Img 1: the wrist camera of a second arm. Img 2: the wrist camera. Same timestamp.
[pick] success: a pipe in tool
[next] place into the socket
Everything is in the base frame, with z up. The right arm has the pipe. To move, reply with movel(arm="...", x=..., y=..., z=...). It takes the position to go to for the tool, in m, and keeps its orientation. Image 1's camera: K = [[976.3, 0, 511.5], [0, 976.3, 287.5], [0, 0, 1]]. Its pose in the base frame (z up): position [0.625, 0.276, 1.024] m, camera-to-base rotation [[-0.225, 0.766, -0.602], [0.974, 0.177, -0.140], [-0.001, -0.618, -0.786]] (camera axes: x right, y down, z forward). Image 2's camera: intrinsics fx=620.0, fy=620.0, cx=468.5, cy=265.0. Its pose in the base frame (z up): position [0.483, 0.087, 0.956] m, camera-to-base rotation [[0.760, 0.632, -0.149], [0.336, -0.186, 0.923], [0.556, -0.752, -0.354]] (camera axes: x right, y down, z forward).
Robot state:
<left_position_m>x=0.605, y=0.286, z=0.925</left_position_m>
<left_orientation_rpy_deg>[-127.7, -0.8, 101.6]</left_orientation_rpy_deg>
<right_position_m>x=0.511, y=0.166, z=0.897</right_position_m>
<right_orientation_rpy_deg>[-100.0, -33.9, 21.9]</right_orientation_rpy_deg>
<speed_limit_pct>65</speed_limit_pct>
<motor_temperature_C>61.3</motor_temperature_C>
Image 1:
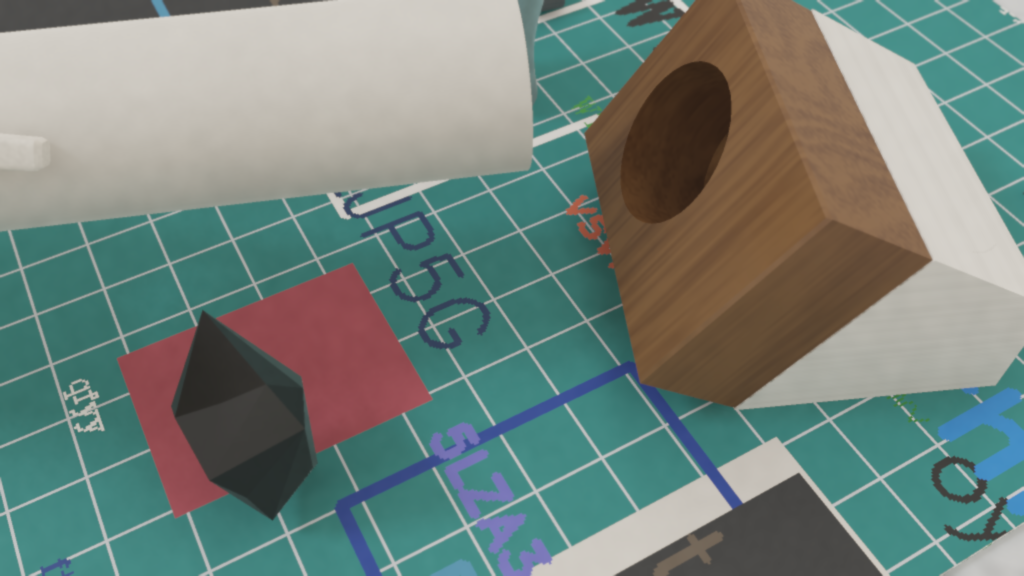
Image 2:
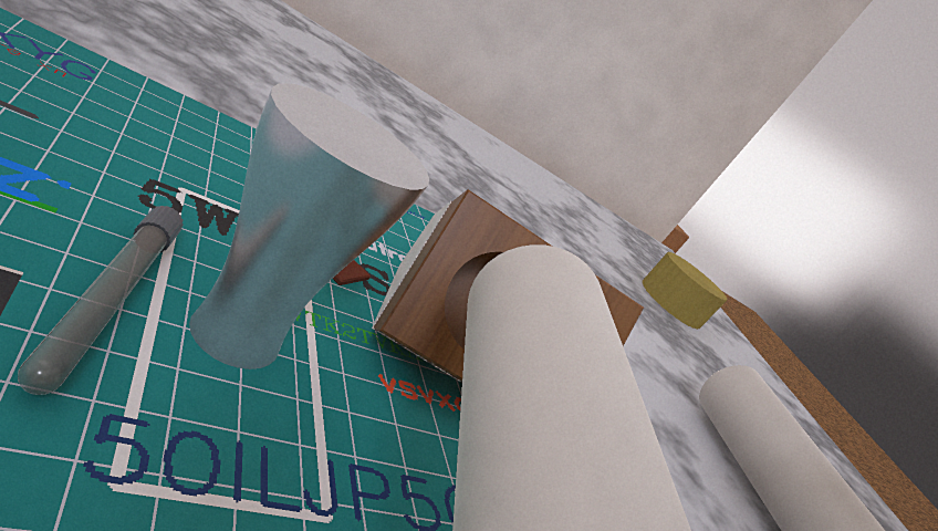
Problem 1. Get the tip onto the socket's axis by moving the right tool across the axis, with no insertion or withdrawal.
movel(arm="right", x=0.512, y=0.167, z=0.898)

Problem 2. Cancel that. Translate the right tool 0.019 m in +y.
movel(arm="right", x=0.511, y=0.185, z=0.897)
